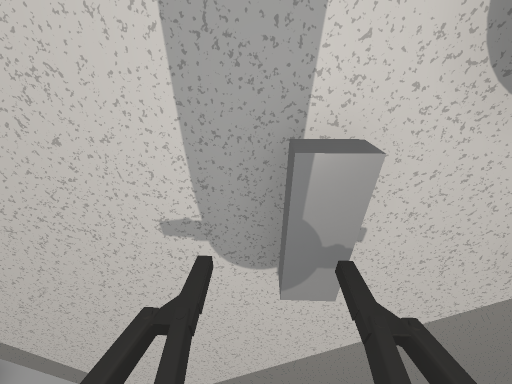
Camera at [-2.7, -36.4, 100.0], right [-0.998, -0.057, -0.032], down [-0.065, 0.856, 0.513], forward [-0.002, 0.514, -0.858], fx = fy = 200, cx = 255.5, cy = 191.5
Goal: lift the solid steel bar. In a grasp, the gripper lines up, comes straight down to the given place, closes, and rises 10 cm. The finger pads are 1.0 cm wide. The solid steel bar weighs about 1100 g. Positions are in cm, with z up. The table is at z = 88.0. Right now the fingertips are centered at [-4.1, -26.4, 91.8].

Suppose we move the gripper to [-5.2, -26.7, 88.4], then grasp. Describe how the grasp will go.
A finger hits the solid steel bar on the way in.

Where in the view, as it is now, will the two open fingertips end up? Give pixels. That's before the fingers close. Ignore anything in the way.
[237, 223] and [338, 226]

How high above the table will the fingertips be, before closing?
0.4 cm
